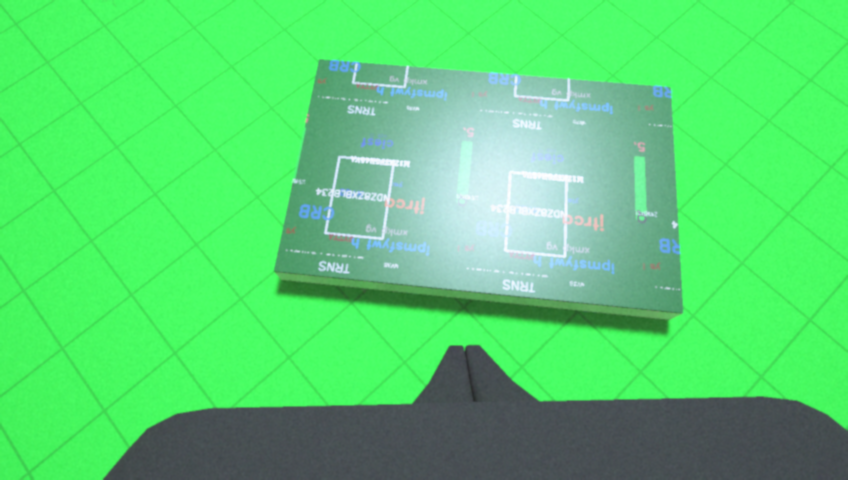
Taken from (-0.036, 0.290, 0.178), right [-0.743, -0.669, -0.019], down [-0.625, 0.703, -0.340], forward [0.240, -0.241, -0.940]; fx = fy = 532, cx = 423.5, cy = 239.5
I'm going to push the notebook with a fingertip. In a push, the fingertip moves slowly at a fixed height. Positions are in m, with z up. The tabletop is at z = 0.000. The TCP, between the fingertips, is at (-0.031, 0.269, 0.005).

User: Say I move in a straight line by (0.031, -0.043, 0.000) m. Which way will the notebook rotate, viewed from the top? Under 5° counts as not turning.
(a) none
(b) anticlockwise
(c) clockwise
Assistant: a
